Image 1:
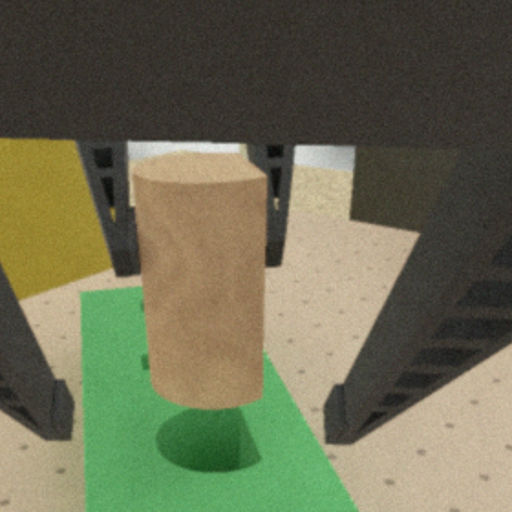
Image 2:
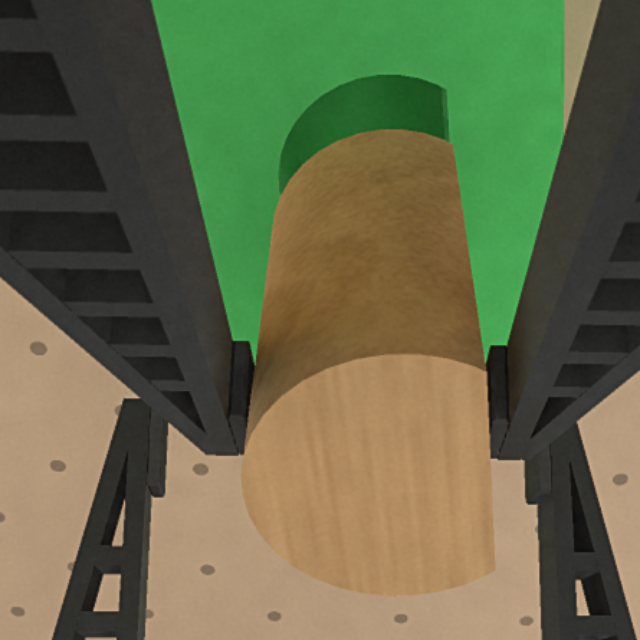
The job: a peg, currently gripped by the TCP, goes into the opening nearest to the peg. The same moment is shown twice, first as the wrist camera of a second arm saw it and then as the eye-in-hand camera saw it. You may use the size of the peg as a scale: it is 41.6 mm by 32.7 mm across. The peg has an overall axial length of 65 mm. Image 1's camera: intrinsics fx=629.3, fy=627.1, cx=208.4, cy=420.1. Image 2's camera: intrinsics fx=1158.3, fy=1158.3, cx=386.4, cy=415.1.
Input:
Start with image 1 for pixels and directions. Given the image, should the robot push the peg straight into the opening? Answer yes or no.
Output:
Yes. It's lined up and straight, so guide it straight in.
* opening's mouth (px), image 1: [216, 436]
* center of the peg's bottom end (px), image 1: [214, 375]
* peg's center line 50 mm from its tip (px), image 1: [210, 221]
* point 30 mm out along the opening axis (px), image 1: [214, 359]
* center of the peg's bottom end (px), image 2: [390, 241]
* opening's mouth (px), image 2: [388, 181]
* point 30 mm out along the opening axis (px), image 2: [391, 260]
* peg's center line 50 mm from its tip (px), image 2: [397, 415]
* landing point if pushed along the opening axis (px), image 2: [388, 180]
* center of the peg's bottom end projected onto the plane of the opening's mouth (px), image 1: [216, 435]
